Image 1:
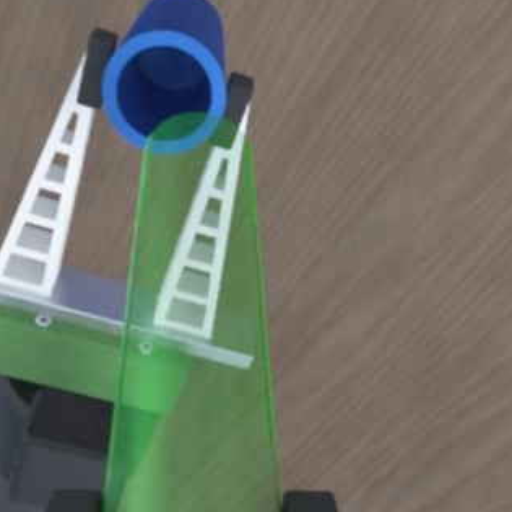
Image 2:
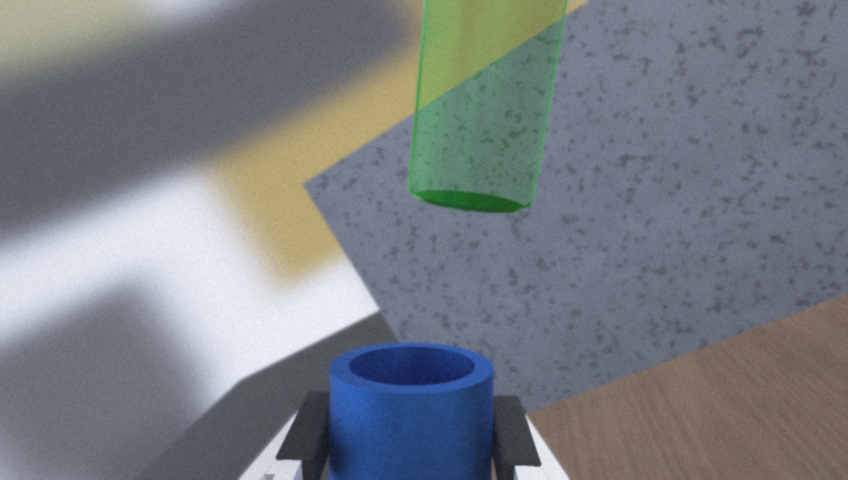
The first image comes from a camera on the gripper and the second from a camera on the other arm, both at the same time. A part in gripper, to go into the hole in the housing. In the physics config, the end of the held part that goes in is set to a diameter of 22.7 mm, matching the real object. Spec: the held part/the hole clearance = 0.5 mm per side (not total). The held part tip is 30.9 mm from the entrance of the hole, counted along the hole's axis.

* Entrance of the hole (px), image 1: (164, 94)
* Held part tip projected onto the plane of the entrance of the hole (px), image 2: (466, 367)
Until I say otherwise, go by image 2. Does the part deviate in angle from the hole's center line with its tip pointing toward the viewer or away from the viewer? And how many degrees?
Away, 14°
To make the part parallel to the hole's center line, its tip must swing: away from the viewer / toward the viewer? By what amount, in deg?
Toward, 14°
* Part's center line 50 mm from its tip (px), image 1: (195, 338)
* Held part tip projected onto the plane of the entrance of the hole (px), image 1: (200, 115)
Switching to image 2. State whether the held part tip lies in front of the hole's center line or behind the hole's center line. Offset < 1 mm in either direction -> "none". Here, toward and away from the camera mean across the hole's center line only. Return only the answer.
In front
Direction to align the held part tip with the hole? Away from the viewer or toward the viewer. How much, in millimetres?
Away, 2.0 mm
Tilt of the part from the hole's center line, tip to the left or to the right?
Left
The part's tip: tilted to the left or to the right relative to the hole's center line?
Left
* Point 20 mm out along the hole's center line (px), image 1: (158, 117)
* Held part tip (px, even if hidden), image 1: (197, 156)
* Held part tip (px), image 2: (469, 200)
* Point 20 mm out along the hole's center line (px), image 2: (413, 258)
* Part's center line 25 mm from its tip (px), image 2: (488, 53)
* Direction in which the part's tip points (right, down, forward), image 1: [-0.01, -0.67, 0.74]
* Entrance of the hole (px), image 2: (412, 363)
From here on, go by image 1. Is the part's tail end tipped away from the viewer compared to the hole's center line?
Yes
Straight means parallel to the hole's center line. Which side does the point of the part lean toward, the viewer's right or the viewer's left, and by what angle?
The viewer's left, 3°
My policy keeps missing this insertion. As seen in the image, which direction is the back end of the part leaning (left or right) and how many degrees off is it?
Right, 3 degrees
